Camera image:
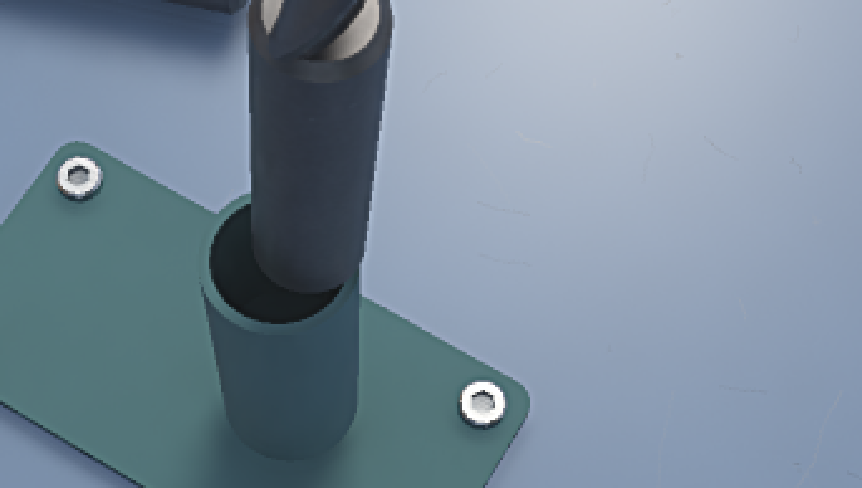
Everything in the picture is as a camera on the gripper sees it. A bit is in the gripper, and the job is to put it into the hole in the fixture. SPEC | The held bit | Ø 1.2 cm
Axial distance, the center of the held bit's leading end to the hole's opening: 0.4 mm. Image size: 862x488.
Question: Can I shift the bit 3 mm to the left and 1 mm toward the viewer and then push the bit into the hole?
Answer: No. Tilt the bit's top 3° to the left, pivoting on its lower end. Then make that move, and slide it straight in.

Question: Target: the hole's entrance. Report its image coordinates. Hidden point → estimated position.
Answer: (279, 259)

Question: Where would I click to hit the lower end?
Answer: (308, 246)

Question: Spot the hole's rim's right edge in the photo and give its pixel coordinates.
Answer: (349, 254)

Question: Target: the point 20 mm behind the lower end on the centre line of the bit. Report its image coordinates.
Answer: (313, 154)

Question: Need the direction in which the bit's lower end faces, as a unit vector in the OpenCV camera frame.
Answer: [-0.04, 0.36, 0.93]

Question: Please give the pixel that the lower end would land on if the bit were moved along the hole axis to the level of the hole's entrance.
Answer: (308, 247)
